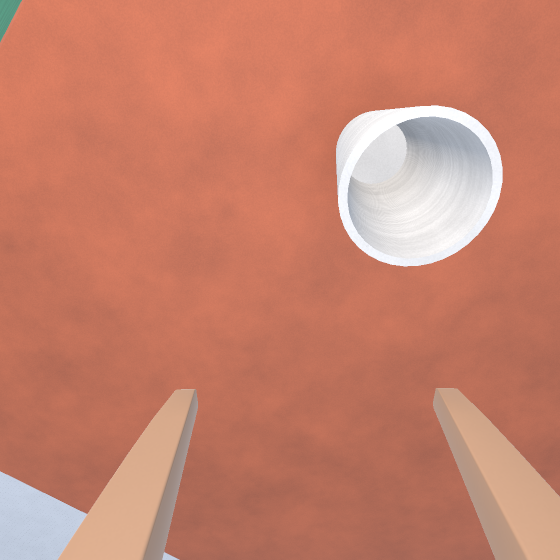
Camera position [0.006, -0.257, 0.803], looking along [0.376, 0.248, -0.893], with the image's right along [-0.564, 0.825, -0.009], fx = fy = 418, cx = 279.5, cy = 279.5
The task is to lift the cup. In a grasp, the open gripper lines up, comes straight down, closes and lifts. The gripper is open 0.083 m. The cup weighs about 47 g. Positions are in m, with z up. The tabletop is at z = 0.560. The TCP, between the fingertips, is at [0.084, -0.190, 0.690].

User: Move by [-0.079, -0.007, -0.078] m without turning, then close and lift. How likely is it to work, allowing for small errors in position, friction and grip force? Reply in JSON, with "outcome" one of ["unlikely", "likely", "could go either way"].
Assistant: {"outcome": "likely"}

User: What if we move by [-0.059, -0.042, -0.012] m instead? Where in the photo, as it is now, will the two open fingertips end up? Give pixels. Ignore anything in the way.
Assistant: [179, 184] and [458, 181]

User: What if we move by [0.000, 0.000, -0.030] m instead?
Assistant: [210, 346] and [411, 345]

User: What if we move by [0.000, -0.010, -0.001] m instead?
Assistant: [172, 382] and [412, 381]

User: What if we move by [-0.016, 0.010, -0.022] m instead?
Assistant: [249, 342] and [463, 341]

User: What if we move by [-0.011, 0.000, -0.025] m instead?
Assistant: [222, 335] and [433, 333]

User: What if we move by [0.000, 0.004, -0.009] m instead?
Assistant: [210, 384] and [433, 383]

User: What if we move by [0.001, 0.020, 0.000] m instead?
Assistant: [244, 423] and [472, 422]
